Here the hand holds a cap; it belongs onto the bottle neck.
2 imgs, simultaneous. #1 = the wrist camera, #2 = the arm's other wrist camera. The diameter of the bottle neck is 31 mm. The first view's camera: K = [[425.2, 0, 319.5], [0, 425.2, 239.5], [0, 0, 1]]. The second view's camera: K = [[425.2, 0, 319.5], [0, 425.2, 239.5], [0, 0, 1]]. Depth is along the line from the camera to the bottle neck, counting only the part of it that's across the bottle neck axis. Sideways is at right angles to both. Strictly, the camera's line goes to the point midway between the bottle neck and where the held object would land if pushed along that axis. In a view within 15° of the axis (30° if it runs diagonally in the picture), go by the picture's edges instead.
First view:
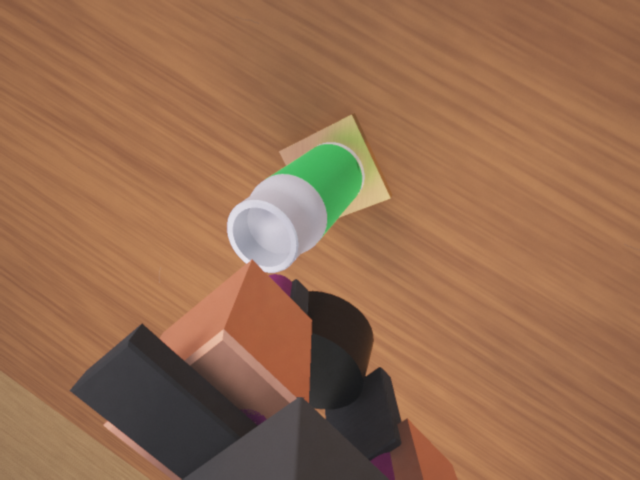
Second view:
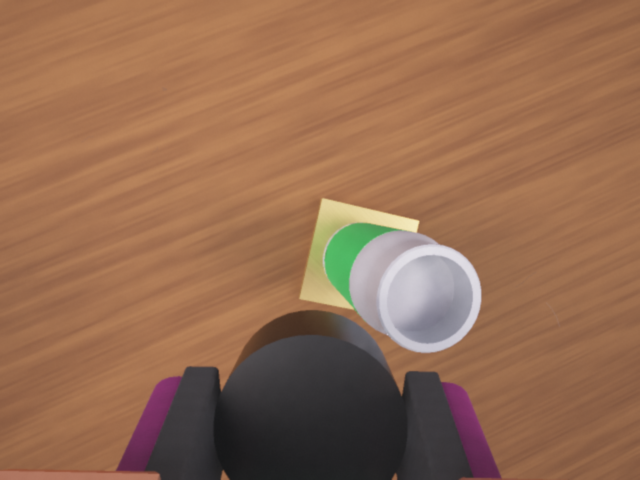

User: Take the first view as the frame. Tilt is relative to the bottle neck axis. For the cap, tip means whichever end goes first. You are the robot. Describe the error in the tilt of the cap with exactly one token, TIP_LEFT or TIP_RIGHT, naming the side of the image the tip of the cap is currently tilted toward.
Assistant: TIP_LEFT

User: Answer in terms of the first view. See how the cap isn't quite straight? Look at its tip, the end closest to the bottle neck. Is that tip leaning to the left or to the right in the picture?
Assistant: Left

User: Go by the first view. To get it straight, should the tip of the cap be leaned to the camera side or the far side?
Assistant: Lean it 2° to the far side.

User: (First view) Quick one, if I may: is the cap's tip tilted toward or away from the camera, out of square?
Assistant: Toward

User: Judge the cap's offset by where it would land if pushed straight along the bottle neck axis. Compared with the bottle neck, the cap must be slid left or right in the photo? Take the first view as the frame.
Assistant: Left
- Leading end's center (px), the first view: [323, 330]
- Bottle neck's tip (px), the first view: [261, 238]
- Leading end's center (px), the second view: [311, 386]
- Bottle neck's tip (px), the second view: [430, 299]
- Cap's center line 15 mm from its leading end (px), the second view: [310, 421]
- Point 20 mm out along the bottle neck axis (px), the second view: [465, 319]
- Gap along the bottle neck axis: 22.0 mm
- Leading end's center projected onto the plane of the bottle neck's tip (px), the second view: [301, 351]
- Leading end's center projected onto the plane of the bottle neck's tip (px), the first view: [343, 295]
